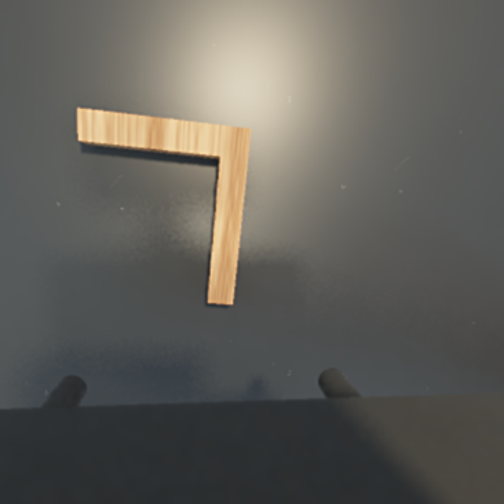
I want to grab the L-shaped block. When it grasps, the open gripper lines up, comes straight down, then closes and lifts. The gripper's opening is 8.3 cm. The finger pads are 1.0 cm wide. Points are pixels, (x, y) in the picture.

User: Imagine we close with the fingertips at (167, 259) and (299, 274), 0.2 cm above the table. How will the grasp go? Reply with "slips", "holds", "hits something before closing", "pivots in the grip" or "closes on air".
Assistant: holds
